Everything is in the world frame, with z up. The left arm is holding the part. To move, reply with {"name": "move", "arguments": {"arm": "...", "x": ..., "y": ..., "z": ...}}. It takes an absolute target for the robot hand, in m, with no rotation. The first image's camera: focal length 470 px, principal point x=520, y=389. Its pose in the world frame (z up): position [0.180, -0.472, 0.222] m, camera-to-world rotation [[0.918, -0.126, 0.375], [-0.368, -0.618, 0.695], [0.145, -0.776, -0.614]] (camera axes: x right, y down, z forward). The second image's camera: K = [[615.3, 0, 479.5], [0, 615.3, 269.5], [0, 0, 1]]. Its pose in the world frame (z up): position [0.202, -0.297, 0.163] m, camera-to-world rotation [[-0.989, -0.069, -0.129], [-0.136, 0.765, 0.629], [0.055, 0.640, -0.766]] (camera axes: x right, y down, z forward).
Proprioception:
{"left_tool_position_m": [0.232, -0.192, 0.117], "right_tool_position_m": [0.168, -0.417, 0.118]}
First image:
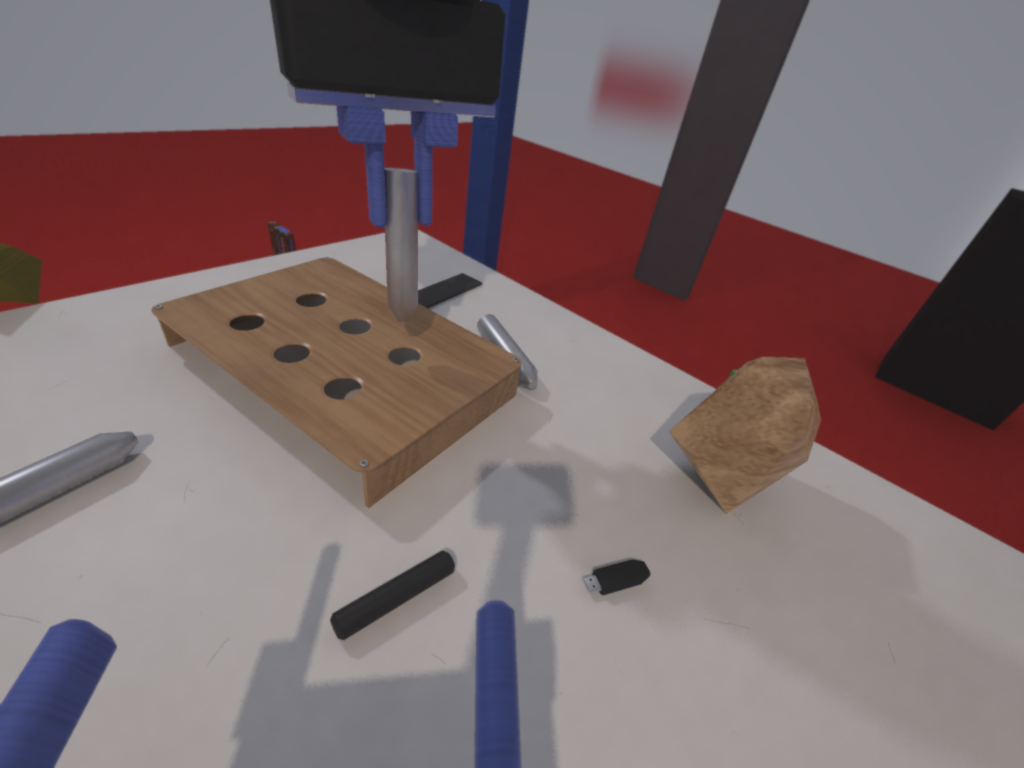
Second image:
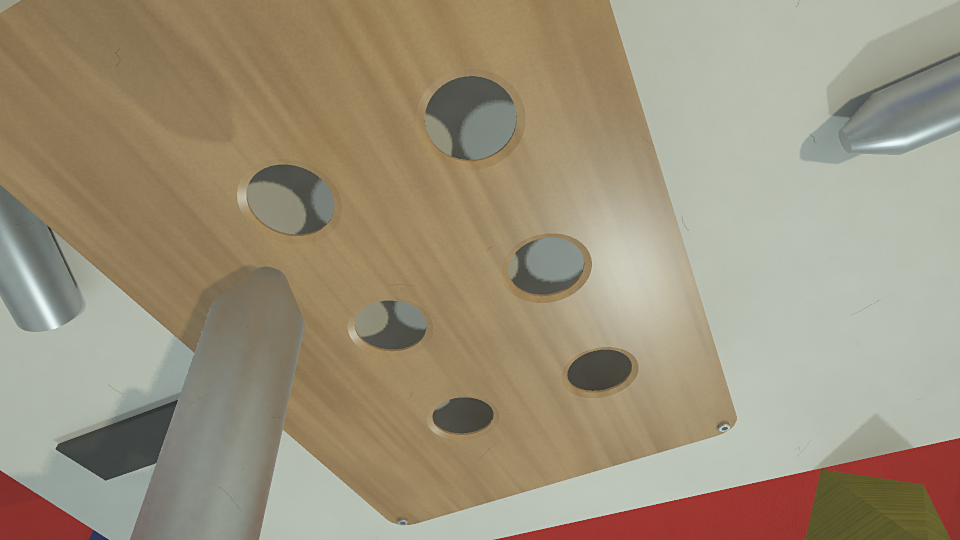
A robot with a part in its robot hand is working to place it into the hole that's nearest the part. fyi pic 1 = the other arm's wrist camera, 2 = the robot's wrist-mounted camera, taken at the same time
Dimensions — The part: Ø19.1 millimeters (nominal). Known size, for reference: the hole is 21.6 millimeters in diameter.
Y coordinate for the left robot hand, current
-0.192
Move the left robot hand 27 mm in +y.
{"name": "move", "arguments": {"arm": "left", "x": 0.232, "y": -0.165, "z": 0.117}}
